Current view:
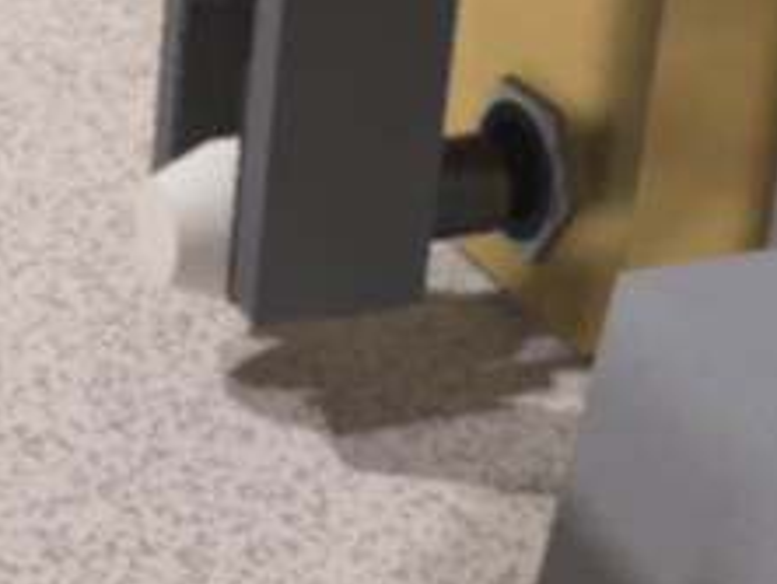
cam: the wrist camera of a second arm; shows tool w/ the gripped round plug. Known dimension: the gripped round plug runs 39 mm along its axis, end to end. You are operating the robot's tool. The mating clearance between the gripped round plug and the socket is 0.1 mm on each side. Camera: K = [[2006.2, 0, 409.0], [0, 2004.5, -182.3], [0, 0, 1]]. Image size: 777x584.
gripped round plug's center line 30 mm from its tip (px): (242, 218)

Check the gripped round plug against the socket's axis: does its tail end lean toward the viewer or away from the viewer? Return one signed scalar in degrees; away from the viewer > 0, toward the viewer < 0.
0
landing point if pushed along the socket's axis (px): (516, 177)

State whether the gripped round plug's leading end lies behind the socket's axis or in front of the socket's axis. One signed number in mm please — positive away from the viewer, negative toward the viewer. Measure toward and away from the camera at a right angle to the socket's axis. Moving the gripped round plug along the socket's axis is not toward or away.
0
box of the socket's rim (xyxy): [485, 118, 541, 222]
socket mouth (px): (512, 170)
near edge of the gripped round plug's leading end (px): (513, 177)
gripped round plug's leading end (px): (494, 180)
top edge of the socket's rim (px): (505, 119)
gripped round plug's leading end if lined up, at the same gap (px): (491, 173)
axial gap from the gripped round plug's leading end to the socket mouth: 3 mm
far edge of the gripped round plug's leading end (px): (477, 183)
